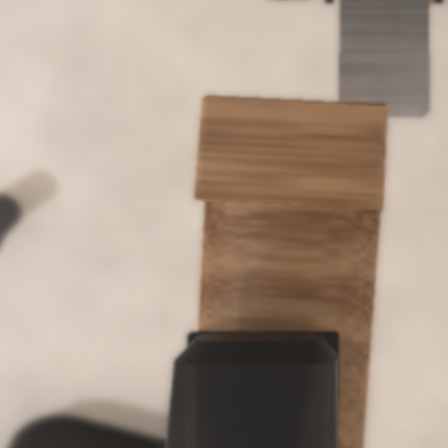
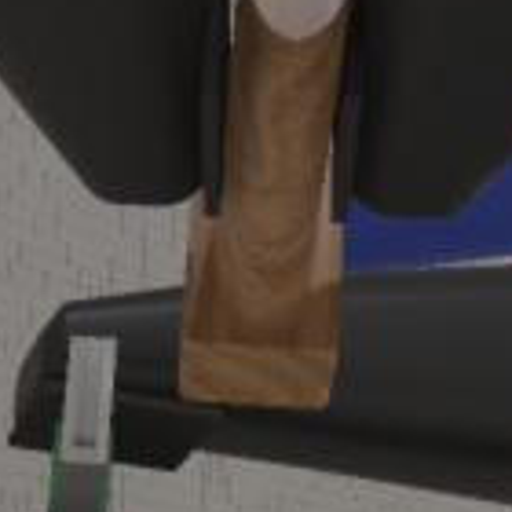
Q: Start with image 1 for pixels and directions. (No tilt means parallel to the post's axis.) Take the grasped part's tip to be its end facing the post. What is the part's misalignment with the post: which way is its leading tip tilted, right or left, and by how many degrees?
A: Right, 3 degrees
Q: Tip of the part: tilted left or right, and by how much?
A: Right by 3°
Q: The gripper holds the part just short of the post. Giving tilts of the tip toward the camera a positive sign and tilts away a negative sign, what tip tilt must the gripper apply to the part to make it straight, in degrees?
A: -4°
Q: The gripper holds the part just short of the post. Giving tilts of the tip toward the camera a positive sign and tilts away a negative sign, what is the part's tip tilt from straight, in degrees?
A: +4°
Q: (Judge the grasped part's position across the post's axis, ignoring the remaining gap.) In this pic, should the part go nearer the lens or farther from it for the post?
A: Farther
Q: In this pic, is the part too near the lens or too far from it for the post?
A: Too near
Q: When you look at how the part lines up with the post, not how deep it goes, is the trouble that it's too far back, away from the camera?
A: No
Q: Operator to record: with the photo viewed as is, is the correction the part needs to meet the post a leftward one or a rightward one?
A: Rightward
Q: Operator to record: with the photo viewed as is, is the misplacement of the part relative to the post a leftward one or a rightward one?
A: Leftward
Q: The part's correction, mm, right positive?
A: 8.3 mm
